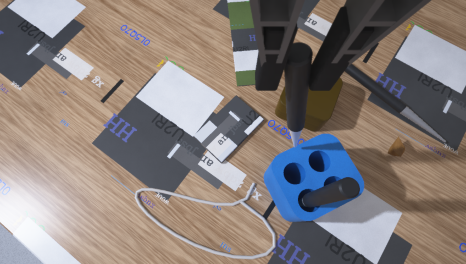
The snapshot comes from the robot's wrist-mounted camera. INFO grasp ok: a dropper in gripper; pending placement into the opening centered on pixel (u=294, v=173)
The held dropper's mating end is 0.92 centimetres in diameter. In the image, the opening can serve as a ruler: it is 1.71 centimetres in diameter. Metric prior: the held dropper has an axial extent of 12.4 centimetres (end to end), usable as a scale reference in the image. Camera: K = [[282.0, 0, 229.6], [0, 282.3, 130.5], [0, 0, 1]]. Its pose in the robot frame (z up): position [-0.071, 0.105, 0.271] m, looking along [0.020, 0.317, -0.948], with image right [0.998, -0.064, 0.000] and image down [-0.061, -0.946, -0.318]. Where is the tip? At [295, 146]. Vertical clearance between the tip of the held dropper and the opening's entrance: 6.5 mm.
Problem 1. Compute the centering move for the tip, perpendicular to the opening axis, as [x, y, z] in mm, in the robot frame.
[-1.7, -19.6, 0.0]

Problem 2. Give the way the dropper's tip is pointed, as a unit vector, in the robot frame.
[0.20, -0.03, -0.98]

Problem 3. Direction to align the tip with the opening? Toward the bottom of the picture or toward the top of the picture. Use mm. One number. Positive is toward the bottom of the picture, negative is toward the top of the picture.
19.6

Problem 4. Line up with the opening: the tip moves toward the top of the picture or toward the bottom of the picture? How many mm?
Down, 19.6 mm

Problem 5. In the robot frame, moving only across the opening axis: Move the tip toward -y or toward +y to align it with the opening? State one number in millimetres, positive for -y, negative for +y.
19.6

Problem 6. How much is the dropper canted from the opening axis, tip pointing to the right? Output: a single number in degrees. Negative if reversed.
12

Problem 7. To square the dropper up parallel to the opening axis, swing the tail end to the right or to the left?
Right

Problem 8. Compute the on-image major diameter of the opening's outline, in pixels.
23 px

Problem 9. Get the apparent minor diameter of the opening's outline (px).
21 px

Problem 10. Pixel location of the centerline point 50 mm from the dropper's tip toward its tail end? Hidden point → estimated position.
[295, 123]

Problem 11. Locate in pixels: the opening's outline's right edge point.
[305, 173]

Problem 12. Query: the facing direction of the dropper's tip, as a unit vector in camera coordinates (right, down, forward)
[0.20, 0.32, 0.92]

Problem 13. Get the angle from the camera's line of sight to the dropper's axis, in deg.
16°

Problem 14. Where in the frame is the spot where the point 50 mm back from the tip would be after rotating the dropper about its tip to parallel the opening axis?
[313, 124]

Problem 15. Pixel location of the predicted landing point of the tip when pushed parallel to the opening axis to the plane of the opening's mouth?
[293, 148]
